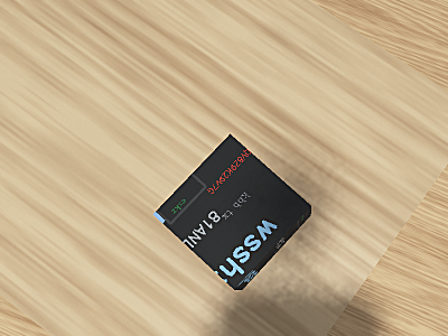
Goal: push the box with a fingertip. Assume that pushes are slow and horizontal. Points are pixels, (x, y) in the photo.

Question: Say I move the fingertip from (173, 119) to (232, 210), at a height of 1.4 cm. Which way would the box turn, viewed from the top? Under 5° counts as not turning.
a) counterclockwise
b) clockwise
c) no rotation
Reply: c
